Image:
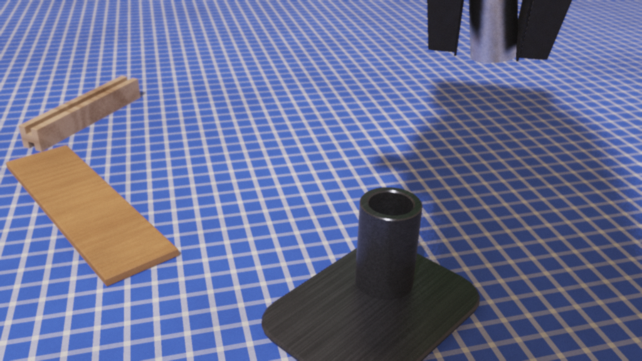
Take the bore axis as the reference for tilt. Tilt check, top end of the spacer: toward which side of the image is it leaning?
Left
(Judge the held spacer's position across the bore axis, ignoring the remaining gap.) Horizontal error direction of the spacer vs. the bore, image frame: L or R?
R
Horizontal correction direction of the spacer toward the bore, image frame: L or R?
L
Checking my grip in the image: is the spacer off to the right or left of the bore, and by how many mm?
Right, 24.9 mm
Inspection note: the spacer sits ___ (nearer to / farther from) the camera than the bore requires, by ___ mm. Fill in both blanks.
Nearer to, 3.1 mm
